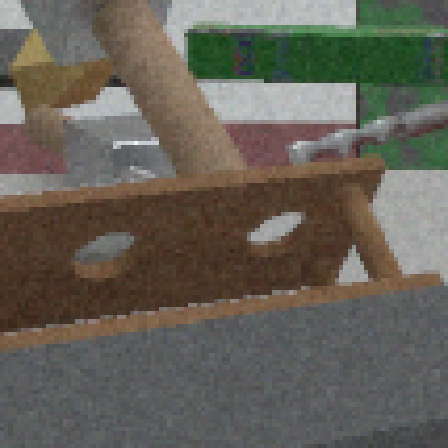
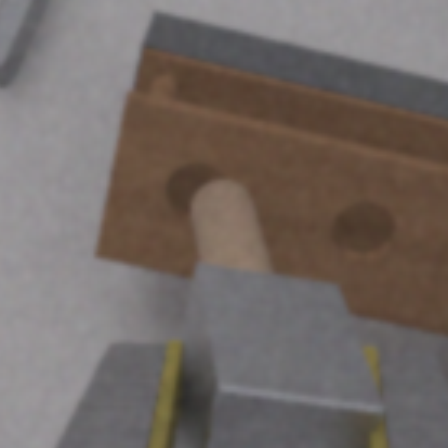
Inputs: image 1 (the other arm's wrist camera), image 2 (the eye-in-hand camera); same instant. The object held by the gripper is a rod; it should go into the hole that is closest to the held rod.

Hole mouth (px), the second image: (197, 193)
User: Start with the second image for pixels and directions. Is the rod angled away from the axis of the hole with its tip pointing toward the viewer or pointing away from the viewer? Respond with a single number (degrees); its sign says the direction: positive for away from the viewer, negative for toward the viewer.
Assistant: +1
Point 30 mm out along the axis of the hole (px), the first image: (208, 80)
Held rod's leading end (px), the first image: (245, 223)
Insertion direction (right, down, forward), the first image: [0.39, 0.86, -0.34]
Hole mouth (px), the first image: (272, 220)
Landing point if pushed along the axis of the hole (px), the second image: (222, 204)
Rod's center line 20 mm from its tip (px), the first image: (187, 128)
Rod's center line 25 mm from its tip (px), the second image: (237, 272)
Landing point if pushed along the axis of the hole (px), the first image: (246, 227)
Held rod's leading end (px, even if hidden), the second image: (221, 206)
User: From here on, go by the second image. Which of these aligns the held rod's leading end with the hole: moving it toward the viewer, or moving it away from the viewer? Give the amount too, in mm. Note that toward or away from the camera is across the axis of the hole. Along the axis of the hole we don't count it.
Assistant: Toward, 1 mm
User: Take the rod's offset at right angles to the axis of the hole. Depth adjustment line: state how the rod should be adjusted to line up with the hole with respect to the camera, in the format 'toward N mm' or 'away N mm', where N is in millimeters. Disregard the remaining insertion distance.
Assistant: toward 1 mm
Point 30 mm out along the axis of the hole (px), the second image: (183, 274)
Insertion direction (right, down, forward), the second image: [0.01, -0.43, 0.90]
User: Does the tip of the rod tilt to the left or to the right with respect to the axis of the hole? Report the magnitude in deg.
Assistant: Left, 8°
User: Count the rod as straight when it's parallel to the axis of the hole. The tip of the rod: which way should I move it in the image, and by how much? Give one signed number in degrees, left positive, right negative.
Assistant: -8°
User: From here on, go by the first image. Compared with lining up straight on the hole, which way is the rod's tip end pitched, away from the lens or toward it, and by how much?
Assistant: Away from the lens, 6°
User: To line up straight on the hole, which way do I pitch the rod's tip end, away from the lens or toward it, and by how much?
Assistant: Toward the lens, 6°
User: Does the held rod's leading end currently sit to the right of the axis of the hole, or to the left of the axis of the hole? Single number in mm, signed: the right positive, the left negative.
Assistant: -4
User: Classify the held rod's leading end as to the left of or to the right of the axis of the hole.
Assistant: Left
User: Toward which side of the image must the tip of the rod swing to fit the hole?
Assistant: Left
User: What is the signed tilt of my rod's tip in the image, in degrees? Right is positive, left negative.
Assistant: 6°
